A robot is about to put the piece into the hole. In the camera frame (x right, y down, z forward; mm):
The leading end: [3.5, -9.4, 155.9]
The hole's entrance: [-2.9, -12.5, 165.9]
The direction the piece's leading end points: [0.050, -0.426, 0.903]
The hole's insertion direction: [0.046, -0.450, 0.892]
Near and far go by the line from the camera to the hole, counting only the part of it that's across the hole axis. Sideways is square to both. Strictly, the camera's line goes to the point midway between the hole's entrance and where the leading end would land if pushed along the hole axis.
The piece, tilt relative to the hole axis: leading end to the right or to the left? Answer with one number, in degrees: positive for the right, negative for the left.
0
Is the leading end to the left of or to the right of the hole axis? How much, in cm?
right, 0.66 cm
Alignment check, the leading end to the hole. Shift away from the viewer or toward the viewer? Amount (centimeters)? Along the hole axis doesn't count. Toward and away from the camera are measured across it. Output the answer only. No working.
away, 0.25 cm
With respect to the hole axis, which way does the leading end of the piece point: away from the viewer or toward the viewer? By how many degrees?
away, 2°
